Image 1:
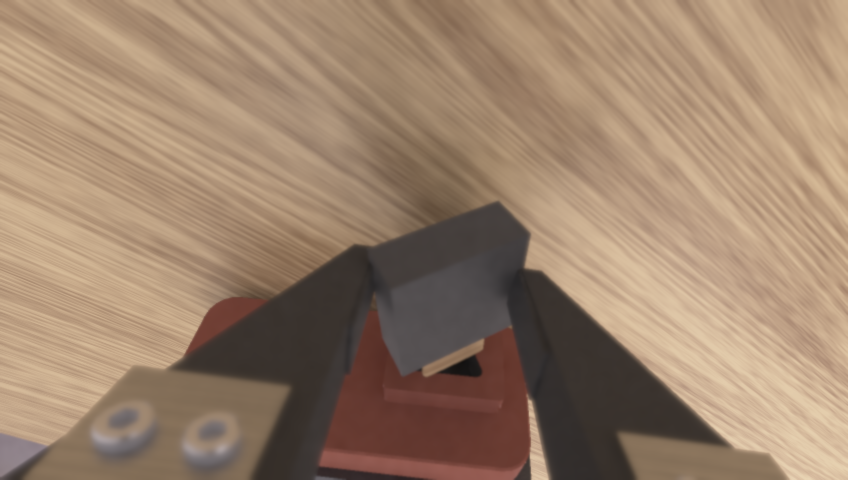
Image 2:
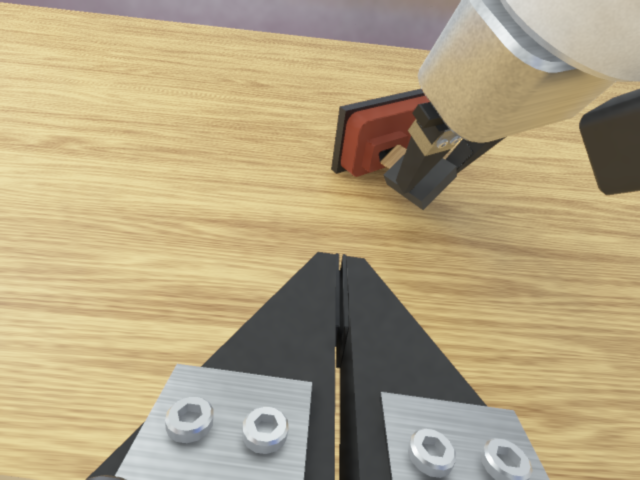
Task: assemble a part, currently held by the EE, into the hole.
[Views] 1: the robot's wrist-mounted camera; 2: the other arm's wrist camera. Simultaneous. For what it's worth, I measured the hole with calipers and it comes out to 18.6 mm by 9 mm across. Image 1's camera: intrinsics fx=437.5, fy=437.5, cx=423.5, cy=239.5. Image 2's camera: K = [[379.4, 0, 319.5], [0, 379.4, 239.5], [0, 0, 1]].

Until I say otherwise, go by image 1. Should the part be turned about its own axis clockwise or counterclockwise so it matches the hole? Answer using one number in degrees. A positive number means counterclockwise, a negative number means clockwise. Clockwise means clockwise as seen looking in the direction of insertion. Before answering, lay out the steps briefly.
Across its tip, its midline runs from (420, 365) to (474, 340)
Matched to the hole, that would run from (417, 350) to (478, 354)
So it's rolled about 32° counterclockwise
=> -32
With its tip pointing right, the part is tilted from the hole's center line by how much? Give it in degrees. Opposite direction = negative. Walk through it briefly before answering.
Tip at (447, 352)
30 mm back along its center line: (449, 274)
If it were straight, that would be at (460, 276)
The difference has a component of 11.3 px left
At about 5.01 px/mm, that's 11.3 / 5.01 = 2.3 mm
Its tail end leans asin(2.3 / 30) = 4° that way, so its tip points right
=> 4
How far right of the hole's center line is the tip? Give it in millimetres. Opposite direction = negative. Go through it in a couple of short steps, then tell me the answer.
Tip at (447, 352), hole at (445, 357)
Gap along the axis ≈ 1.8 mm
Pushed straight in, it lands at (447, 356)
Its miss has a component of 1.4 px right
Scale that way ≈ 3.99 px/mm
Offset = 1.4 / 3.99 = 0.4 mm
=> 0.4
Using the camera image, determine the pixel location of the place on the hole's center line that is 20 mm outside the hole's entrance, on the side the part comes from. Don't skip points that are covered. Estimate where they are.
(453, 311)
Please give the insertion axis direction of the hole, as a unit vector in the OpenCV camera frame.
[-0.04, 0.70, 0.72]
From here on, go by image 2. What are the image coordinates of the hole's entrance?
(388, 154)
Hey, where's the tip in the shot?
(390, 156)
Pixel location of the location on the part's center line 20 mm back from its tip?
(413, 172)
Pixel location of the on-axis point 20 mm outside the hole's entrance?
(410, 170)
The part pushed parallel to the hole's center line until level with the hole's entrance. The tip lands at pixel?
(388, 154)
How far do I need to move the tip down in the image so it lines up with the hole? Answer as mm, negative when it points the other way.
-0.5
